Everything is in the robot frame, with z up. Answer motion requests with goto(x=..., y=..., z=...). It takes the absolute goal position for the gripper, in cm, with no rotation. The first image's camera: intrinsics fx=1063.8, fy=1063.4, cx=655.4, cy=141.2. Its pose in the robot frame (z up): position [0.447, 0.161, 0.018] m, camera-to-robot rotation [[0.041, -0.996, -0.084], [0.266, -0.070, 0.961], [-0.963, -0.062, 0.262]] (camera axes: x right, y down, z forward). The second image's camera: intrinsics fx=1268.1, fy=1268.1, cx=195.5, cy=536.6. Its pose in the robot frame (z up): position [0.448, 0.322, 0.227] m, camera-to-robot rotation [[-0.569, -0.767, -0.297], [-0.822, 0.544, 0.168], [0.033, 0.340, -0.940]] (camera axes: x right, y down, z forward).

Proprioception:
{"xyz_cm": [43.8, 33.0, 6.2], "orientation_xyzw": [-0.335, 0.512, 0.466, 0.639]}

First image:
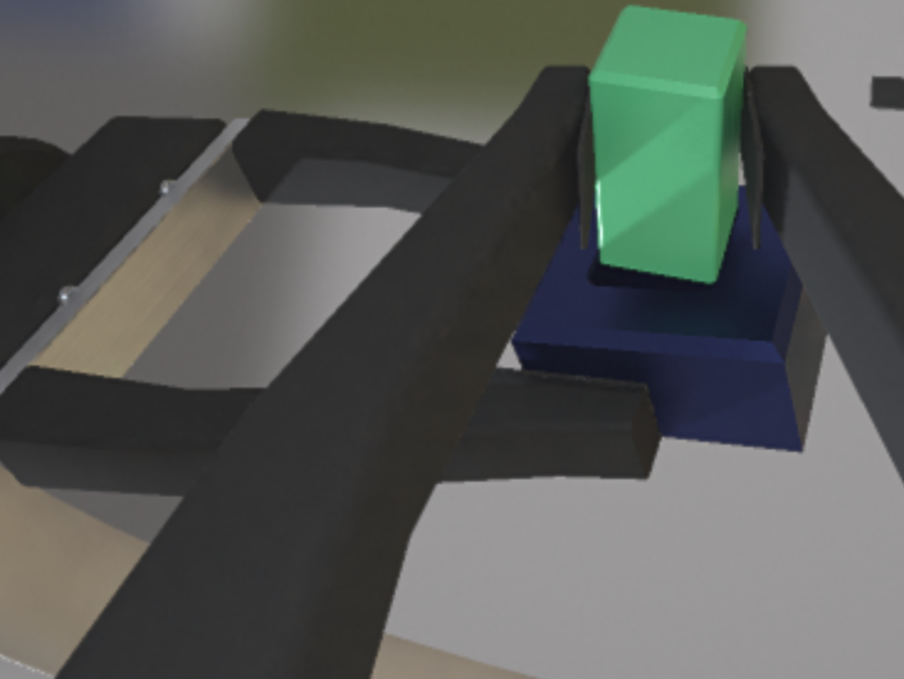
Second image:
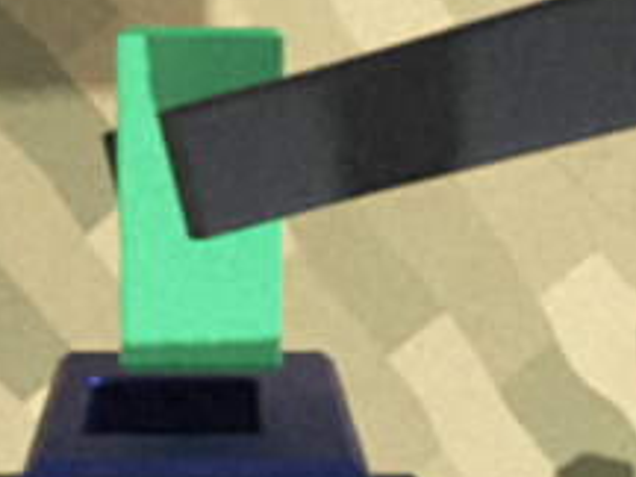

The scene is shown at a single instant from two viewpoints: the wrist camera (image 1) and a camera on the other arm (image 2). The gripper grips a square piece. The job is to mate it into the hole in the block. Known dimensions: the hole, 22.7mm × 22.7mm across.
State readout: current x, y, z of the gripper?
[43.8, 33.0, 6.2]

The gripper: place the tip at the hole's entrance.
goto(x=43.6, y=33.5, z=6.4)
